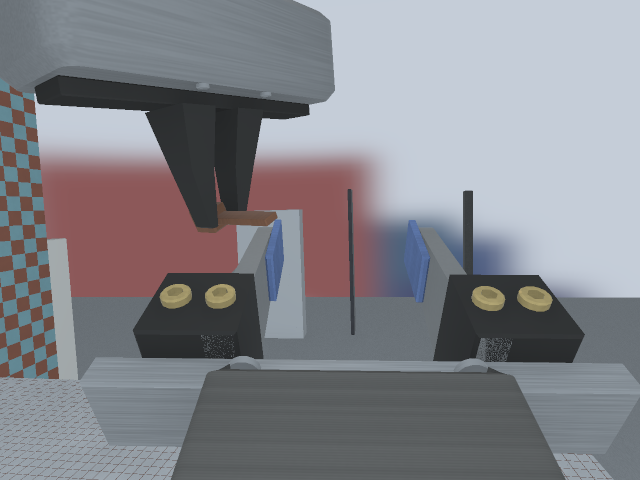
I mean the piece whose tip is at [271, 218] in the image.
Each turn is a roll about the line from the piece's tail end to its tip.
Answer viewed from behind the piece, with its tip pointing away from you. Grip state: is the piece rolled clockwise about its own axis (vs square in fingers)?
Yes
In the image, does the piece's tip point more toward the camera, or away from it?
Toward
